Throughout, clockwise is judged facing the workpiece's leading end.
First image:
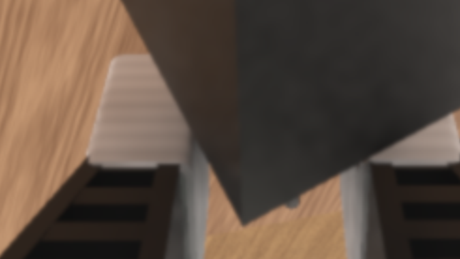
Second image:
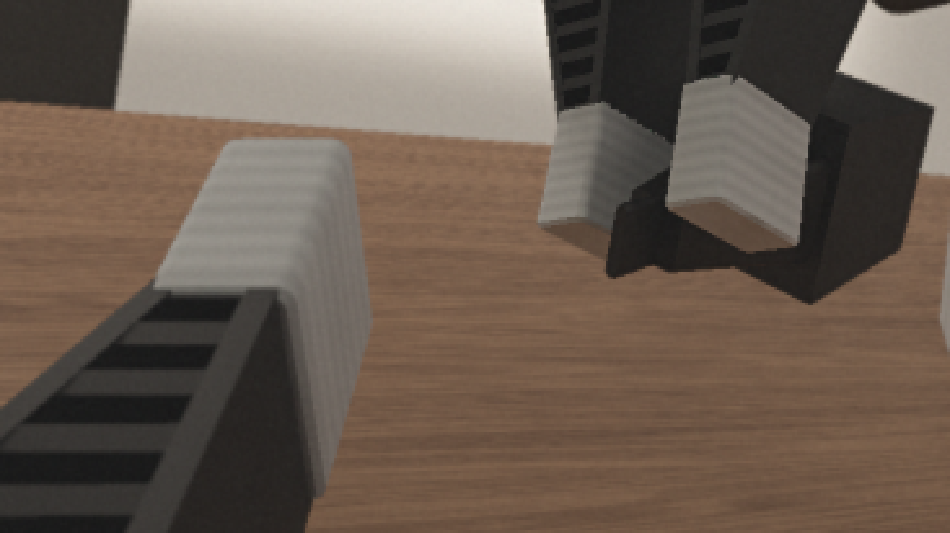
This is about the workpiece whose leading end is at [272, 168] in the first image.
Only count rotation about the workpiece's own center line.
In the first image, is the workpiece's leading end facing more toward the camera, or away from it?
away
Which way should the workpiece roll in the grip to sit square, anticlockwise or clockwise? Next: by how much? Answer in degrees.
anticlockwise, 29°
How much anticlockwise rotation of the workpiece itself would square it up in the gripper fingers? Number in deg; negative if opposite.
29
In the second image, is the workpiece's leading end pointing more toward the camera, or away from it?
toward
